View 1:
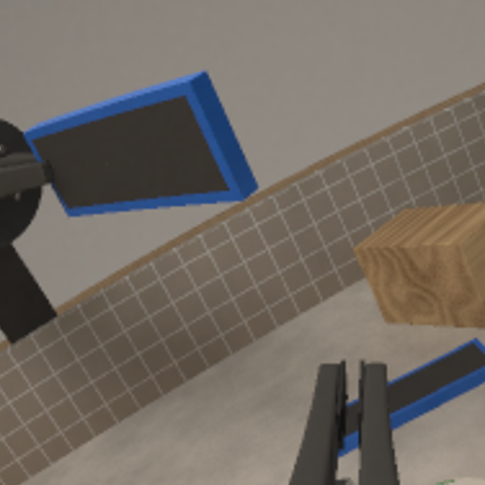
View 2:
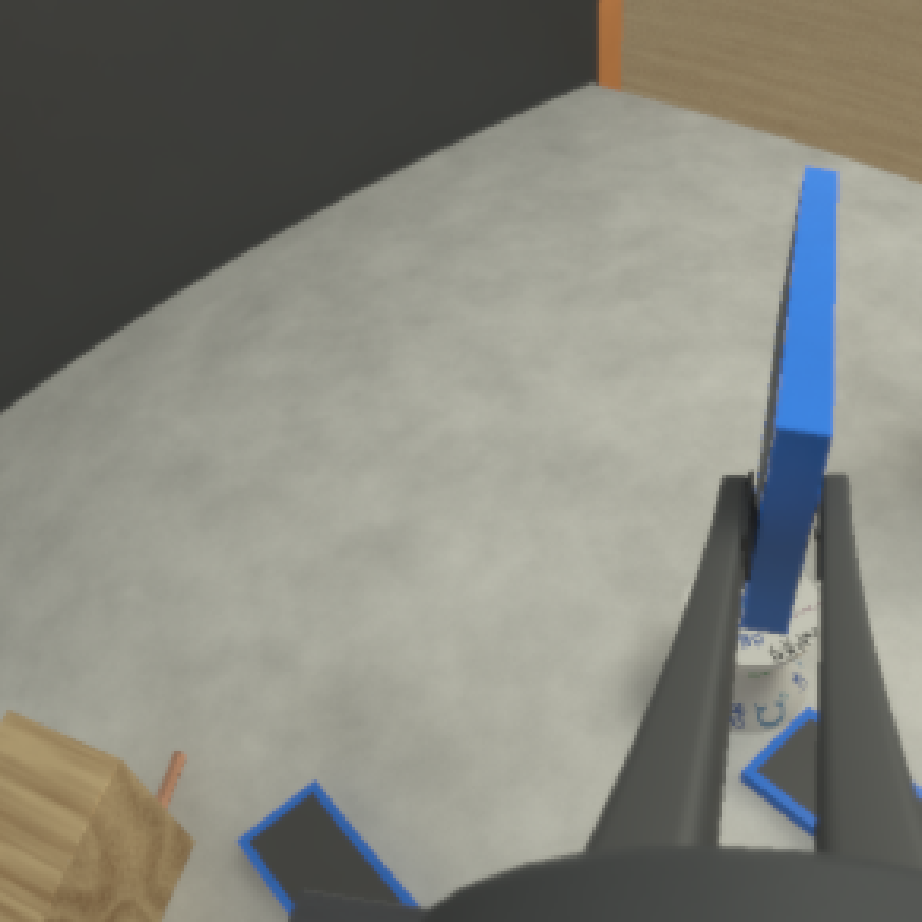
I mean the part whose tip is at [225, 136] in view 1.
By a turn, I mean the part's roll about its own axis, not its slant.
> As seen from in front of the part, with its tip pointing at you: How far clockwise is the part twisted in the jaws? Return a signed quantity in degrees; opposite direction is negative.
-11.3
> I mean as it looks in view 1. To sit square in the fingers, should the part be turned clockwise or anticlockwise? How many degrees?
11.3 degrees clockwise
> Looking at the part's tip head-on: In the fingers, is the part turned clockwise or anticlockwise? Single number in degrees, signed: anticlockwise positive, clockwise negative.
11.3
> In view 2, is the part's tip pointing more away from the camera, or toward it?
Away
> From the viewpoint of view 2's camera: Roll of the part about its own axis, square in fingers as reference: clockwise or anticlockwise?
Clockwise
